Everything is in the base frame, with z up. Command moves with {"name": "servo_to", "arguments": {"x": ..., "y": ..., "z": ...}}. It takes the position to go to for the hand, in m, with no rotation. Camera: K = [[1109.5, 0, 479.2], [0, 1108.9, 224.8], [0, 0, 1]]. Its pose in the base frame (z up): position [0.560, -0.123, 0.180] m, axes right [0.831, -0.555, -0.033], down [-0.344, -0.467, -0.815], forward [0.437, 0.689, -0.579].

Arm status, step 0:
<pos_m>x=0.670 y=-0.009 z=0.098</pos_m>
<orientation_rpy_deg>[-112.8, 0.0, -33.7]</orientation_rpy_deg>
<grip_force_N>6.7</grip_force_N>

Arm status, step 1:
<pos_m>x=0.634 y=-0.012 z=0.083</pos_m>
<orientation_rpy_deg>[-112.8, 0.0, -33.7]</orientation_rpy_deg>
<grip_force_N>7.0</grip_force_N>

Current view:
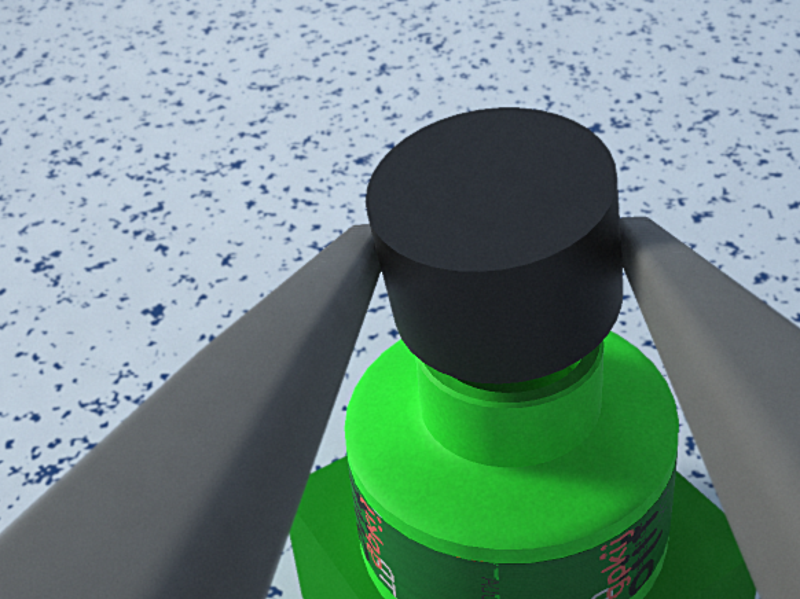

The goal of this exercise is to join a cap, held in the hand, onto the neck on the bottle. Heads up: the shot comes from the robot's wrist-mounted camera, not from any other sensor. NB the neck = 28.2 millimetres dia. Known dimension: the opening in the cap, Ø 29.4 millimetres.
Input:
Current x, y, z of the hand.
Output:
x=0.634 y=-0.012 z=0.083
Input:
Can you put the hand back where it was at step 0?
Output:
{"name": "servo_to", "arguments": {"x": 0.670, "y": -0.009, "z": 0.098}}
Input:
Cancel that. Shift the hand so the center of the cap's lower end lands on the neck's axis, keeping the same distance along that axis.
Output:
{"name": "servo_to", "arguments": {"x": 0.633, "y": -0.013, "z": 0.083}}
